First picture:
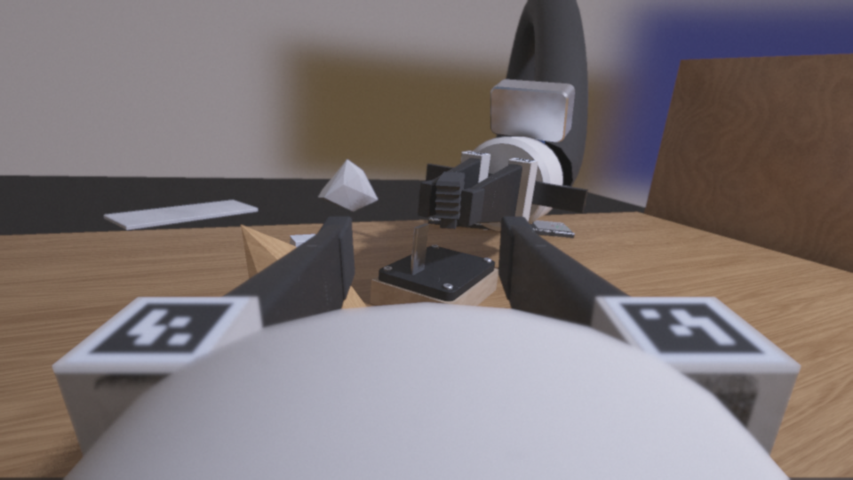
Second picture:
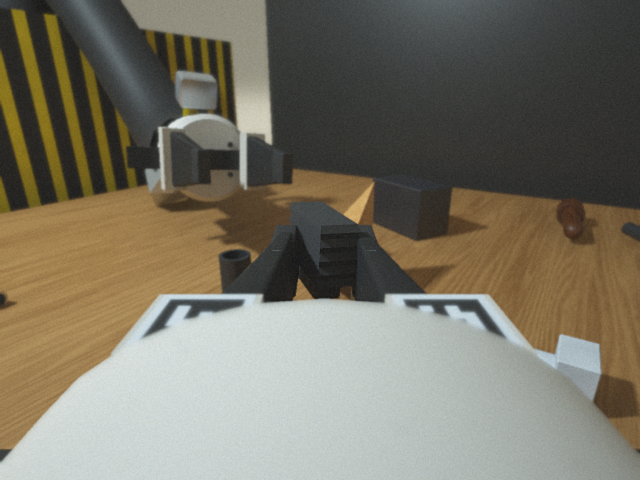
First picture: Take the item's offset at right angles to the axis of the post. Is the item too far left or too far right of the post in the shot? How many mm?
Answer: Right, 16.7 mm

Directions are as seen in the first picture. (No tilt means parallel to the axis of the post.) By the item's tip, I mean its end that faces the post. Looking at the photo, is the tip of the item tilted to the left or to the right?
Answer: To the right.
